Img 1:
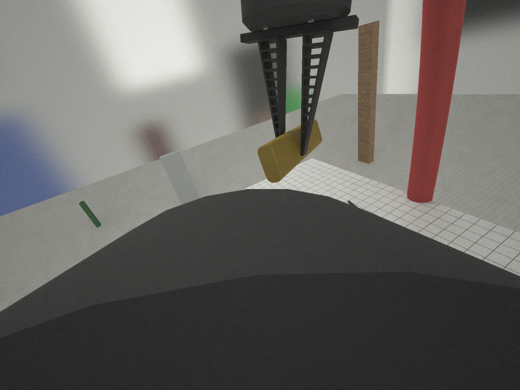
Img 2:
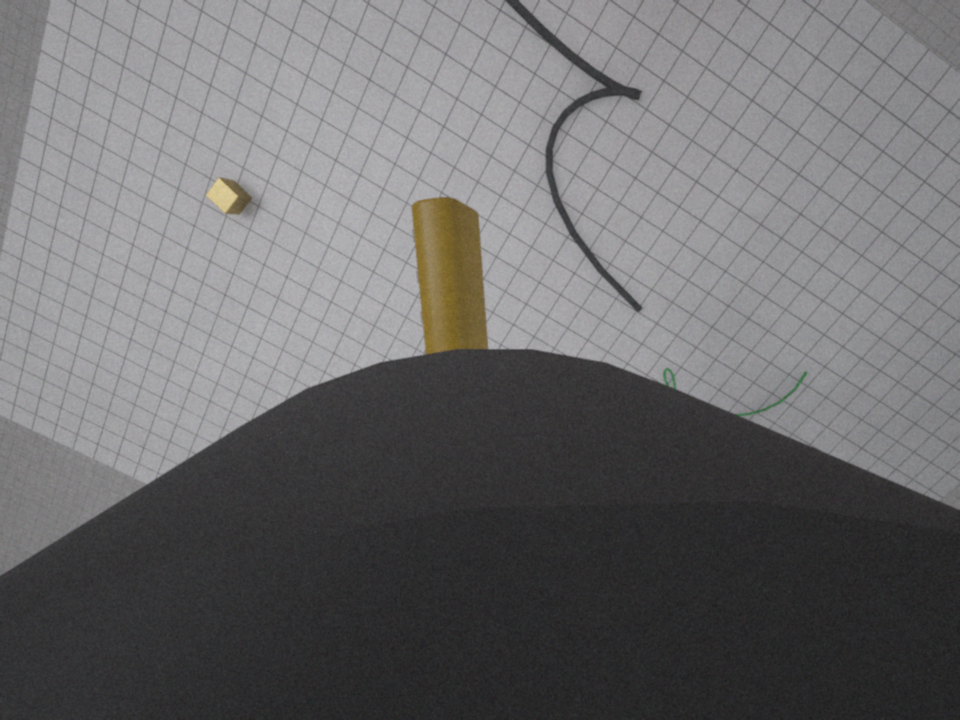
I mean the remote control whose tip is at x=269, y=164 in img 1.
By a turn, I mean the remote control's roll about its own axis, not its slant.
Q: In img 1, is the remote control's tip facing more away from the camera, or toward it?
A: toward

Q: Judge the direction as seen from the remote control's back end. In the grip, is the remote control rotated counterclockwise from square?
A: no
